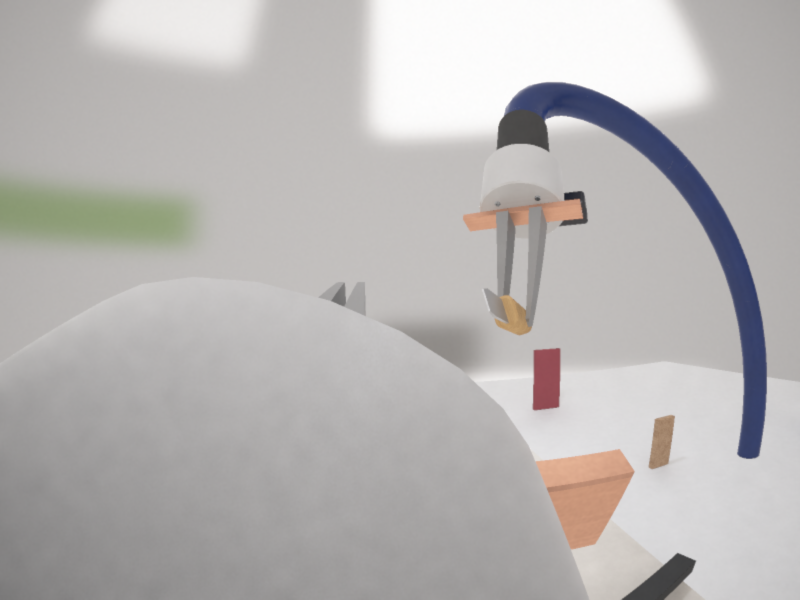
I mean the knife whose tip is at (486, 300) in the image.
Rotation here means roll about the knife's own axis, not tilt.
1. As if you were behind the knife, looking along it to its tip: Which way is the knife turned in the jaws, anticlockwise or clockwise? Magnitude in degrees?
18 degrees clockwise
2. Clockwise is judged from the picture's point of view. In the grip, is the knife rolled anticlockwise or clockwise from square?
Anticlockwise
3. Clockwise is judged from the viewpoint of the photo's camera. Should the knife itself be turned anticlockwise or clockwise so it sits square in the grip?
Clockwise
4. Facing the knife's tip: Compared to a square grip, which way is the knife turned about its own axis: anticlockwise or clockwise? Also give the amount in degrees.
18 degrees anticlockwise
